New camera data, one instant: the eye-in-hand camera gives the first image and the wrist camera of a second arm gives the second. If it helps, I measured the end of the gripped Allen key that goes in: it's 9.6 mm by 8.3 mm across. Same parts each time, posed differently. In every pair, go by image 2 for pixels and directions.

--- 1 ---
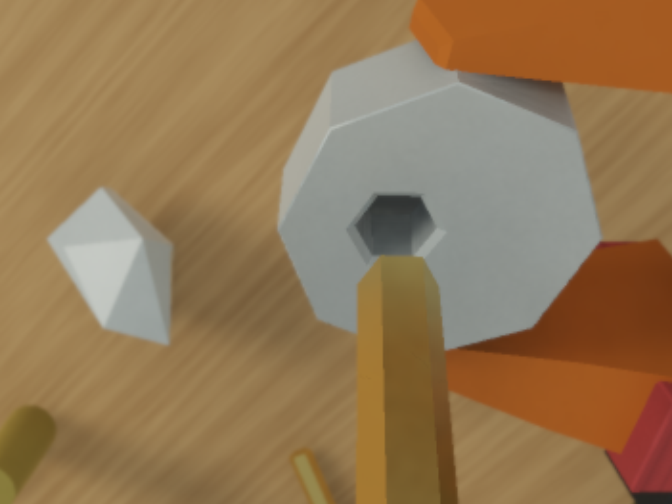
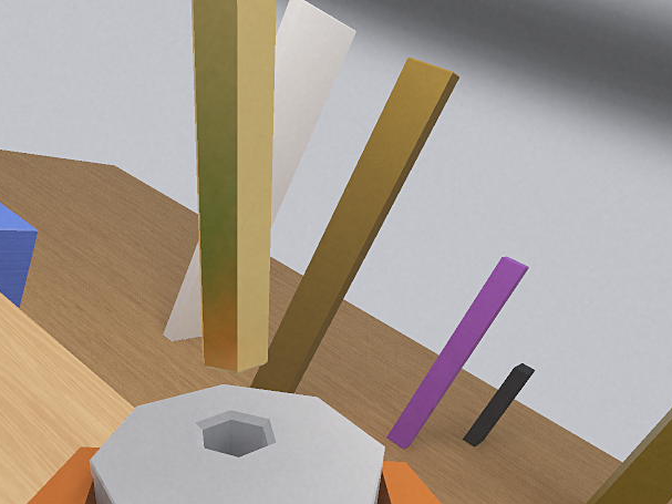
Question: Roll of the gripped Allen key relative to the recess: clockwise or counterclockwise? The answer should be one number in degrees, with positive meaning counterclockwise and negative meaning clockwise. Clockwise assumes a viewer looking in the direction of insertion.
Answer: 0
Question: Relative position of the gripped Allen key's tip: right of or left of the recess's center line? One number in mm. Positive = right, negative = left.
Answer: 0.0
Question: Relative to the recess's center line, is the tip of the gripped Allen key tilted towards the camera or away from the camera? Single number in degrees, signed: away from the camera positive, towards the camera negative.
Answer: 0
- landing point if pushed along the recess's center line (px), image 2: (234, 432)
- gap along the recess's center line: 11.6 mm

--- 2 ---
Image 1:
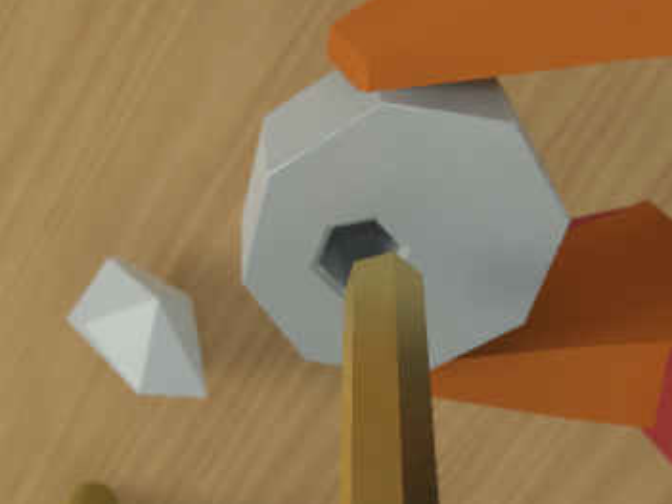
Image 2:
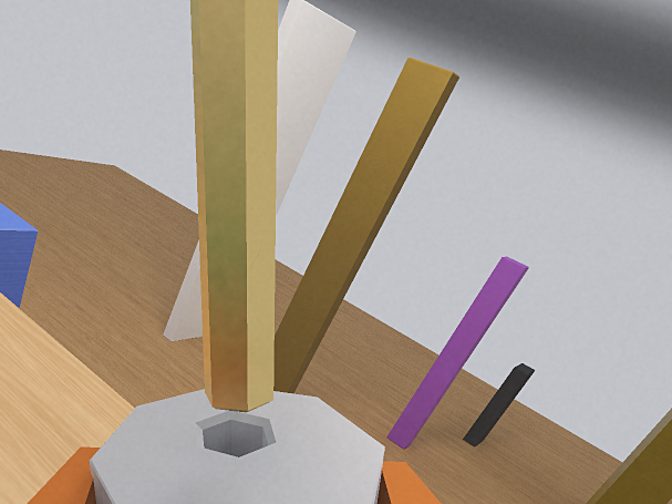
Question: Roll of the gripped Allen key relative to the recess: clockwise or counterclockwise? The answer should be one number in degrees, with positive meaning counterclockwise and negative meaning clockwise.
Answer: 8
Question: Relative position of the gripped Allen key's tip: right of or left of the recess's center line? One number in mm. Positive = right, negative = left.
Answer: 0.6
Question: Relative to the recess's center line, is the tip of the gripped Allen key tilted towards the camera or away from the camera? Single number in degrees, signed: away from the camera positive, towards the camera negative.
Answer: -5
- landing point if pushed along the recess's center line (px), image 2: (238, 440)
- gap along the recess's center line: 6.6 mm

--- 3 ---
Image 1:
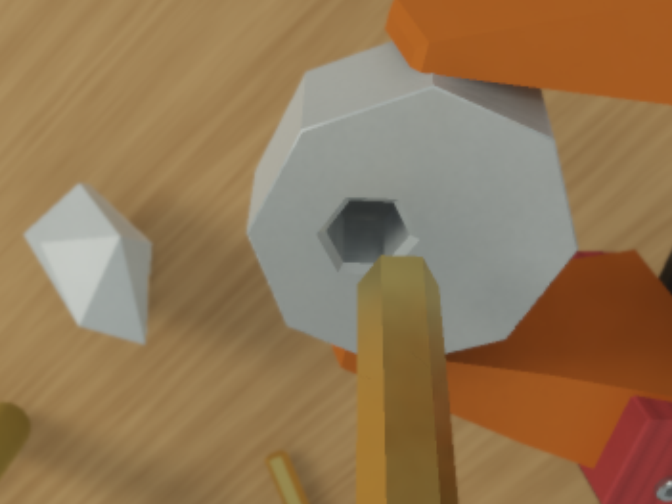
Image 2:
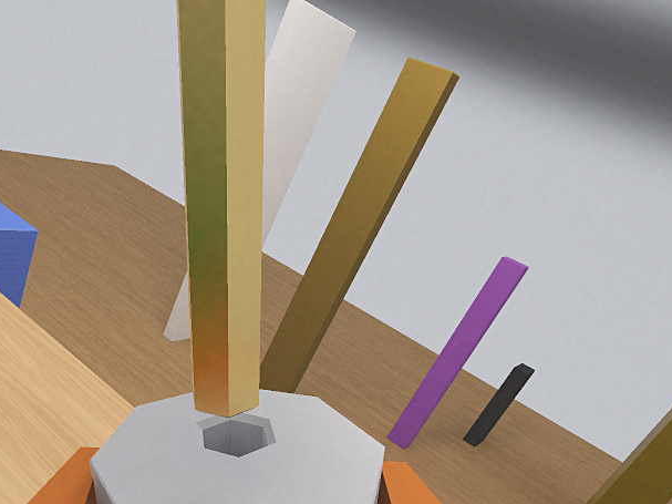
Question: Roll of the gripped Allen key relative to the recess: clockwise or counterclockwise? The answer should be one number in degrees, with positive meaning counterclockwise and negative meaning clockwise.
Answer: 1
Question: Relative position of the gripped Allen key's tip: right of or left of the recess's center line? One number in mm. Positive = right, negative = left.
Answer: -1.3
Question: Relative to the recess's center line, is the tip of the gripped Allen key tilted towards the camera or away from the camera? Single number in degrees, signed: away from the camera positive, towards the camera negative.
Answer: 0
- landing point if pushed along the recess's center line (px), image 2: (225, 447)
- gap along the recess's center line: 7.2 mm

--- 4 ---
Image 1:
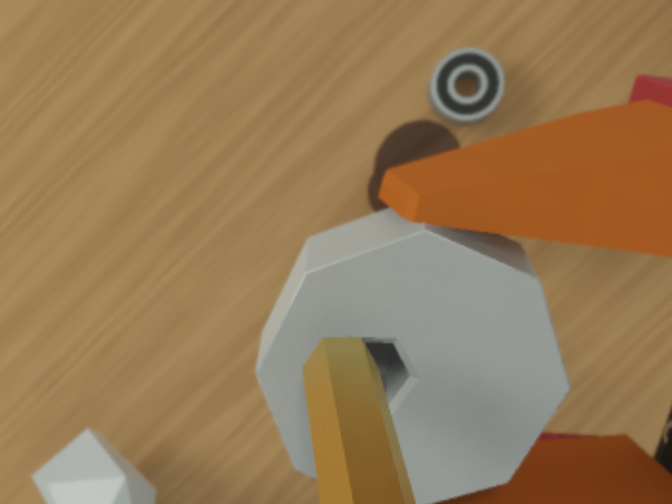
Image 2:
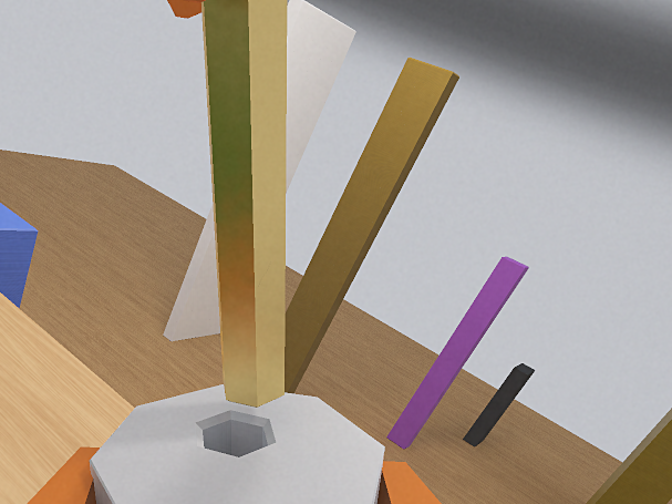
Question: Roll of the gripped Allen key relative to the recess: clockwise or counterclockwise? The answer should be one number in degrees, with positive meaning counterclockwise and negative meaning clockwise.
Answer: 0
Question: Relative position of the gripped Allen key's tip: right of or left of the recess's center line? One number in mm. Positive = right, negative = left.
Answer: 2.7
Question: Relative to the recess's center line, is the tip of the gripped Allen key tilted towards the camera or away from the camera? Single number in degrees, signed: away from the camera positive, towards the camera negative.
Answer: 5
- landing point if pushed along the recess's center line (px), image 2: (252, 416)
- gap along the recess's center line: 4.2 mm

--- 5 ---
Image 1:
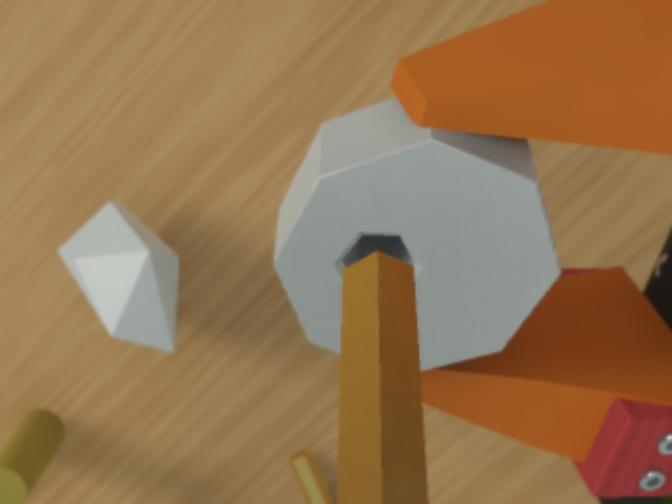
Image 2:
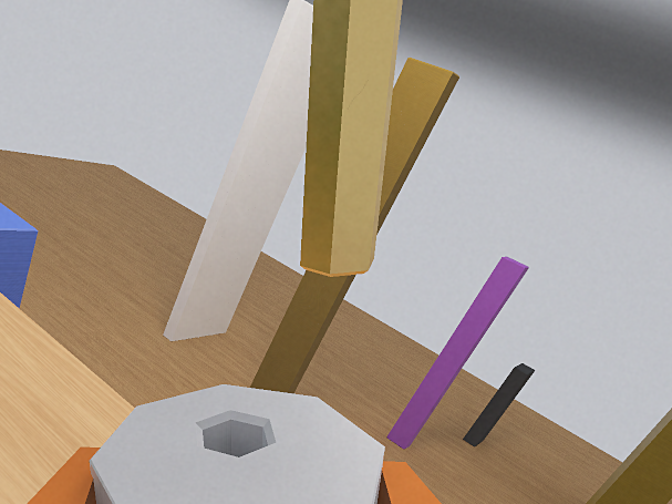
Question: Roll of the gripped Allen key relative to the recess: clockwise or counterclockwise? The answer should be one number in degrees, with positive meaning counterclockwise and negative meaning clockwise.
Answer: -24
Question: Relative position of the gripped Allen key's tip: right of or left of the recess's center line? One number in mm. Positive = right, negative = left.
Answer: 12.7
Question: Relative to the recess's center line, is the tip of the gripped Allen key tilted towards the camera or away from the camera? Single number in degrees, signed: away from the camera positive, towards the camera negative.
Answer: 0
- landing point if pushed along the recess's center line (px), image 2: (324, 423)
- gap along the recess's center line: 23.3 mm

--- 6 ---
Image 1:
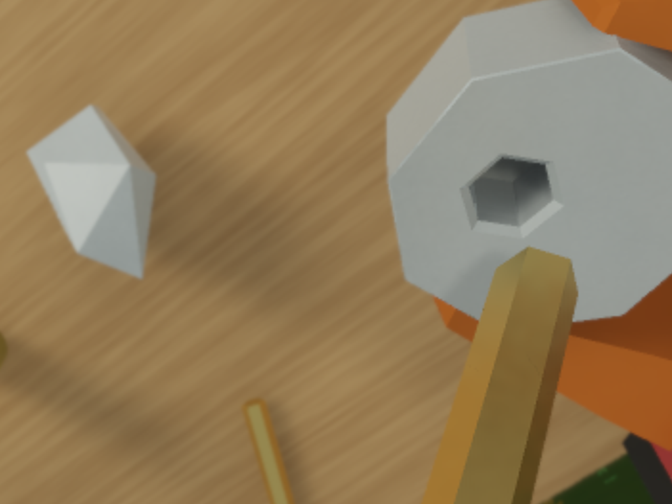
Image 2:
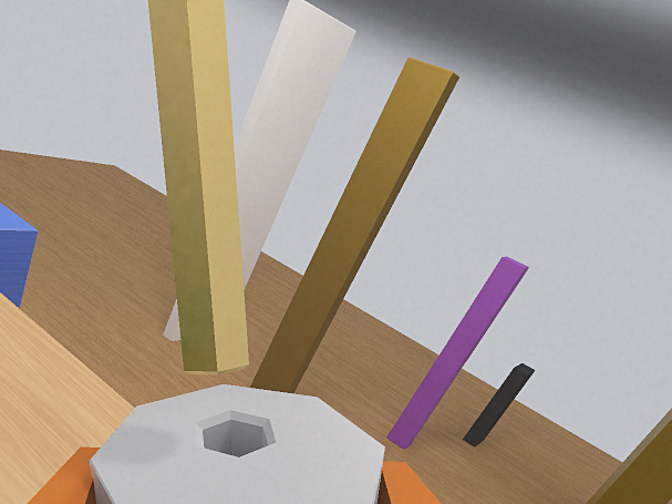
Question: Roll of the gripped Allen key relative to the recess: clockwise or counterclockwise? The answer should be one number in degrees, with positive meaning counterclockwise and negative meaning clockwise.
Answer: 0
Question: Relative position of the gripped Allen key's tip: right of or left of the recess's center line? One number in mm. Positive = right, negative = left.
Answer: -2.5
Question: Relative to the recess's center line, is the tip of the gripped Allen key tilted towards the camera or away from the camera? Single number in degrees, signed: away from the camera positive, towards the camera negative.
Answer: -14
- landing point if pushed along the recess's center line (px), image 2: (217, 444)
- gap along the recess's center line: 11.9 mm
